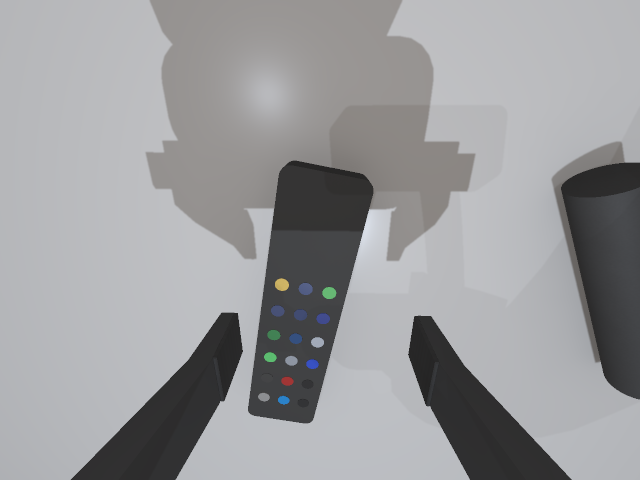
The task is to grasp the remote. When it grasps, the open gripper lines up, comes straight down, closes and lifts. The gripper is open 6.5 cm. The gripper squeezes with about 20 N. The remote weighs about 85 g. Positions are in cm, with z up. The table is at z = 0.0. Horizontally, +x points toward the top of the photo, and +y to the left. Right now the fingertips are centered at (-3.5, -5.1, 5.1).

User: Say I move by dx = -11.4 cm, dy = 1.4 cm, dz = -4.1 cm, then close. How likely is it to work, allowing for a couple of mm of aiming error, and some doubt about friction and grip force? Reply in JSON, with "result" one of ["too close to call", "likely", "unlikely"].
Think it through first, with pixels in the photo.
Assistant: Open fingertips: (255, 426) and (351, 429)
Their height above the table: 1.1 cm
Way in: clear.
Between the pads: nothing. They close 0.4 cm to the side of it.
Answer: {"result": "unlikely"}

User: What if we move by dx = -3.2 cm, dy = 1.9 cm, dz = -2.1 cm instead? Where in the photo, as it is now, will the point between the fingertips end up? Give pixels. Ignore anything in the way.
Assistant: (286, 356)

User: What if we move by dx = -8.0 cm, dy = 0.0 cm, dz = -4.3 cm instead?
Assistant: (324, 387)

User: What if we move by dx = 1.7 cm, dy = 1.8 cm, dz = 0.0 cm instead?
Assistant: (275, 294)

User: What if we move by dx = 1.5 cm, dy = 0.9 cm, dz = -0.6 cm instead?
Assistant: (301, 291)

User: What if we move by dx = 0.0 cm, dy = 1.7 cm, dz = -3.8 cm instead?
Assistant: (293, 282)

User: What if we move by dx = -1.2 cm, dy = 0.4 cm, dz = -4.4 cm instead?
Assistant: (318, 296)
